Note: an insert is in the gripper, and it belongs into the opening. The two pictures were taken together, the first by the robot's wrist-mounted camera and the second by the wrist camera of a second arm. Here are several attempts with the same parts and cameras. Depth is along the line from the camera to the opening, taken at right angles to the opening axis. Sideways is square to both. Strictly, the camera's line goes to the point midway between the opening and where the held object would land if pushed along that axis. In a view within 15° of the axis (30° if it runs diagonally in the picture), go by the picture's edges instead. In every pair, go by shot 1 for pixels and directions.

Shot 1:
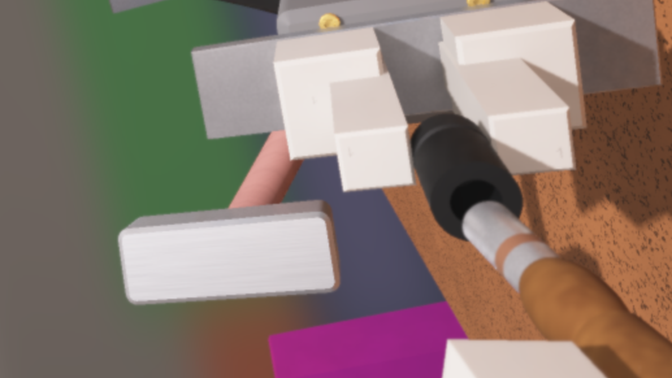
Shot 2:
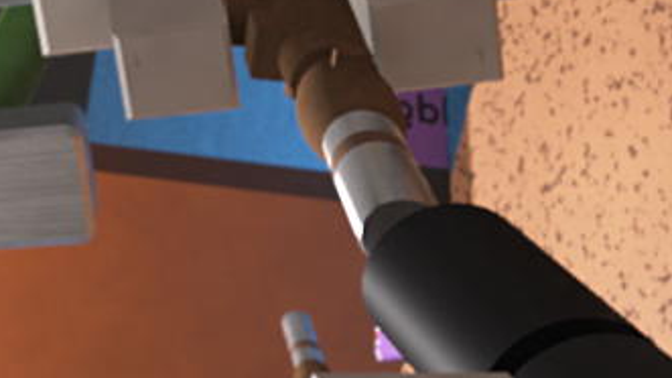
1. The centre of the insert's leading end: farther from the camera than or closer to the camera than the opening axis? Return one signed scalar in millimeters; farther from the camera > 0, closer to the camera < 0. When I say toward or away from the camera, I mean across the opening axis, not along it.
0.1

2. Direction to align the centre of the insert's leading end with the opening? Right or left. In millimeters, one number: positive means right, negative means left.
0.1
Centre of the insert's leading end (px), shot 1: (486, 222)

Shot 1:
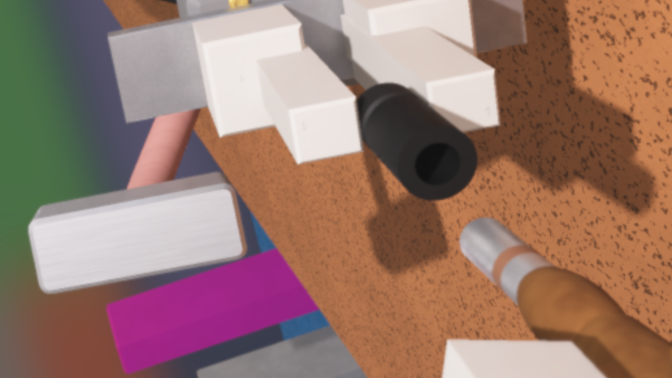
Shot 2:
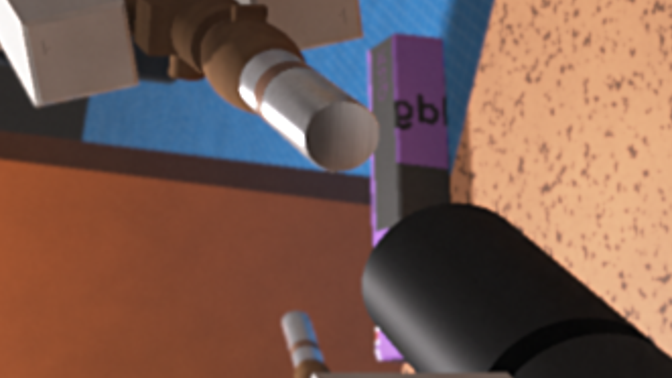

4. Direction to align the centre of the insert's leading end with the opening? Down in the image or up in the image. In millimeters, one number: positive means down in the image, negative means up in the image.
-3.3
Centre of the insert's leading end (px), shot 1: (482, 239)

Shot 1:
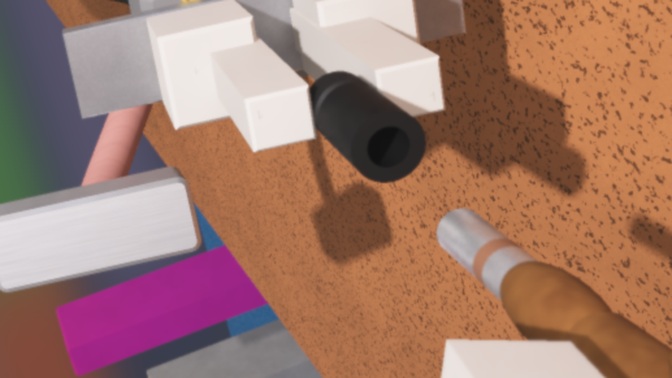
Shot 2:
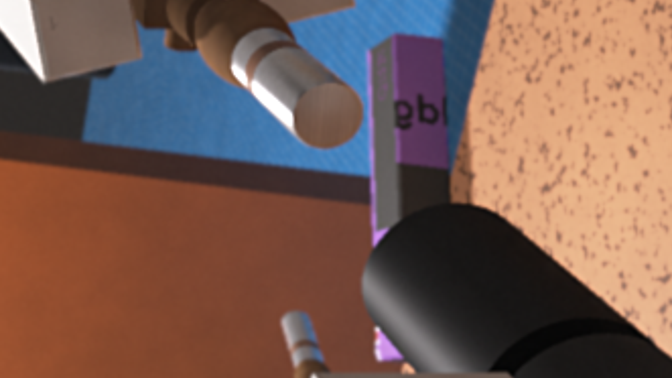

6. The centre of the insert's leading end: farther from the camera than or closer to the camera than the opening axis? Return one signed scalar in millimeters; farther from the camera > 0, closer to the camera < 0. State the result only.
3.3

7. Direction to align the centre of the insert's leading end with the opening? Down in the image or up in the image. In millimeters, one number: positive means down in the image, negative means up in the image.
-2.4
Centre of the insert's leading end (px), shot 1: (458, 230)

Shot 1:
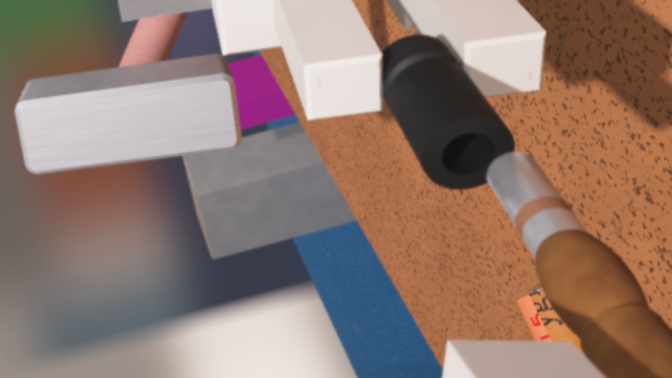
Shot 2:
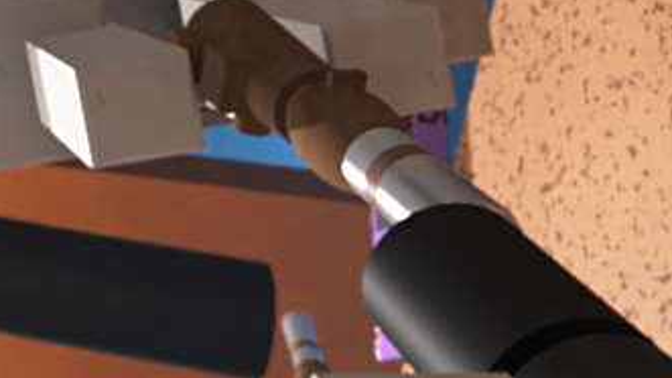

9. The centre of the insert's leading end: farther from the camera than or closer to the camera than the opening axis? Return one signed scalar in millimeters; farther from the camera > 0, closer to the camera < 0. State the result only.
3.0

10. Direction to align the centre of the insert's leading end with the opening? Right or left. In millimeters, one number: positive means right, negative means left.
-3.6
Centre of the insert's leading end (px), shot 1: (511, 171)

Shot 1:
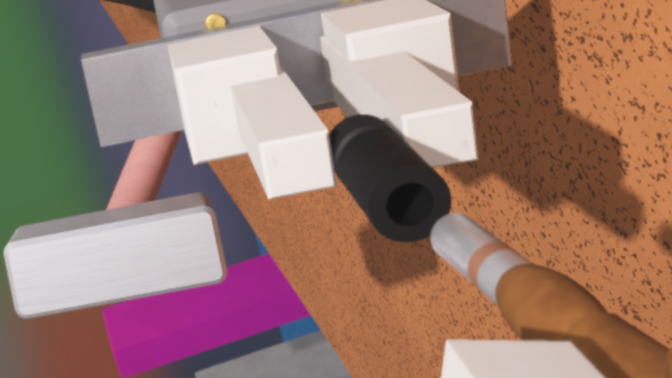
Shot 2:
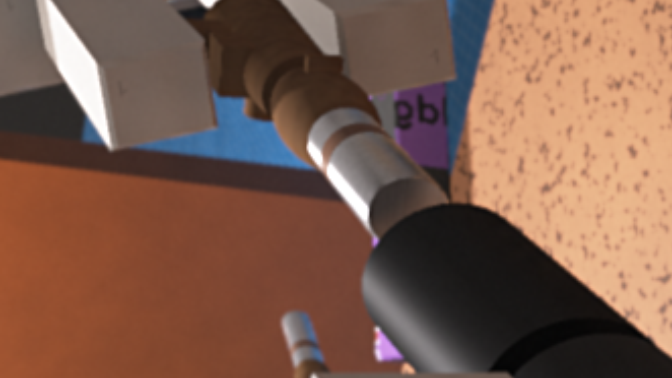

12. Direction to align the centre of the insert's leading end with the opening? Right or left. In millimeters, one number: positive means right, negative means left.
-1.8
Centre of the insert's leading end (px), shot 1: (452, 234)
